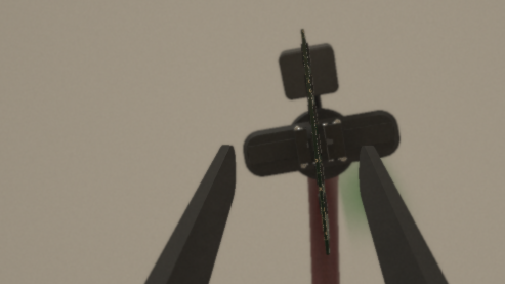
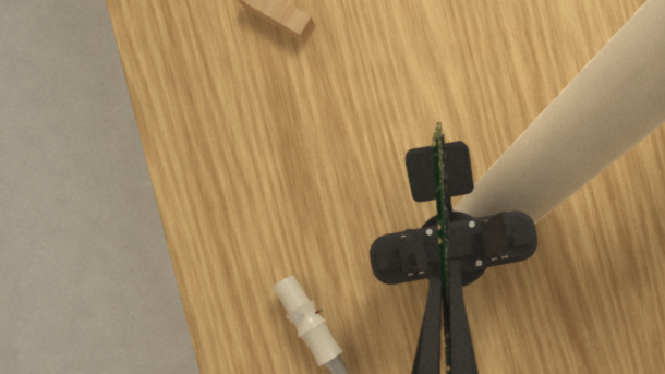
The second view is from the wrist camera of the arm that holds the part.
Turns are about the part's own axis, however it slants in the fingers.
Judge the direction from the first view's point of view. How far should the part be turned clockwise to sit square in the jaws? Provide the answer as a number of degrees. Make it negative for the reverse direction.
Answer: -3
